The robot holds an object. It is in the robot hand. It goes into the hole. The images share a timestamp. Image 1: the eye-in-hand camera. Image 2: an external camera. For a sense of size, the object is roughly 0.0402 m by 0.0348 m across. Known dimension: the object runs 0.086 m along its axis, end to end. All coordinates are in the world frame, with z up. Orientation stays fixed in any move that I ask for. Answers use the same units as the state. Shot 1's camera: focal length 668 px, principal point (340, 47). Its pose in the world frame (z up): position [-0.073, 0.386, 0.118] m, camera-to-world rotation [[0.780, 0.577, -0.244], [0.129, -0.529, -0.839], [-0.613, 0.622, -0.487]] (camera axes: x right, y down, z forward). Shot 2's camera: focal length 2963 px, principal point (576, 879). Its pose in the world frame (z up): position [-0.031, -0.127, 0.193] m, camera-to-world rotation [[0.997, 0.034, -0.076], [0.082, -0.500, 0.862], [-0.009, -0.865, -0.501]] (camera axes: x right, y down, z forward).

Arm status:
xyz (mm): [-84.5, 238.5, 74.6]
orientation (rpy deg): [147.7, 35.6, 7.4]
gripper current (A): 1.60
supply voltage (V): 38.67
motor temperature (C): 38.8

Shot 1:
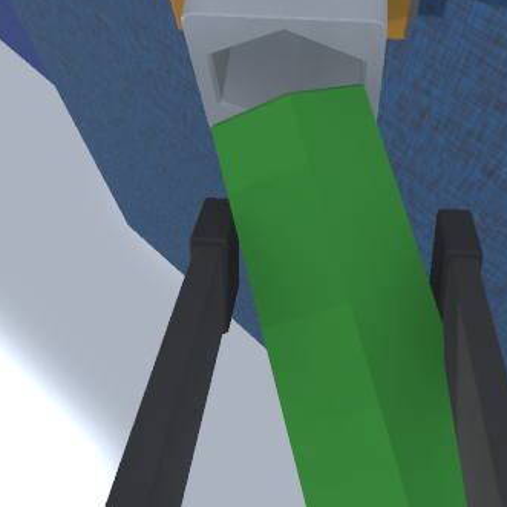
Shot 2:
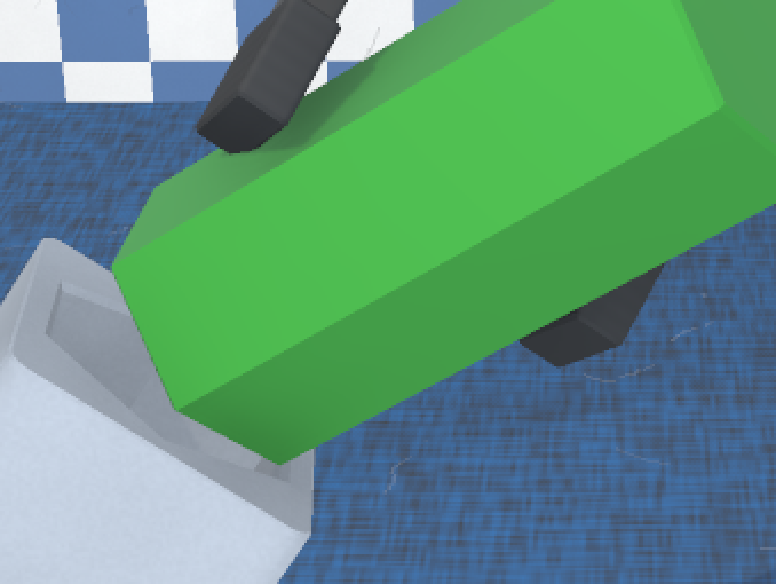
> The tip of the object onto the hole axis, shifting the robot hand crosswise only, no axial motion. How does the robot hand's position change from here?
[-0.5, -0.8, 0.4]
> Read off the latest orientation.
[147.7, 35.6, 7.4]
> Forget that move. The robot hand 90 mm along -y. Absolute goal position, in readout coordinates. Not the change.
[-84.5, 148.5, 74.6]
